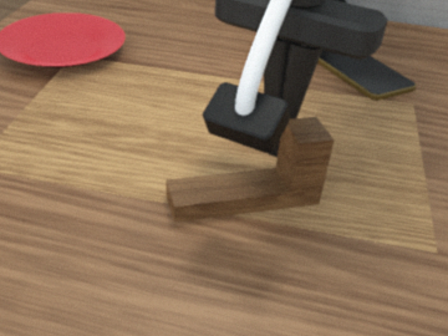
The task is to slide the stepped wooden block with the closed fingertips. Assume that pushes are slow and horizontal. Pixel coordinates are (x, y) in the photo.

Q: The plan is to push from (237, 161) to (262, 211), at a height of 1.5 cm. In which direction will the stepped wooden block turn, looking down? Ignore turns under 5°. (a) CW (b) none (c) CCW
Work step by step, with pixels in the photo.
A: In the photo, it goes mostly down.
The center of mass is at (267, 177). Projected to the push's height, it's at (265, 184).
The push's line passes left of the center of mass.
Pushing down, left of the center of mass, turns it counterclockwise.
Answer: c
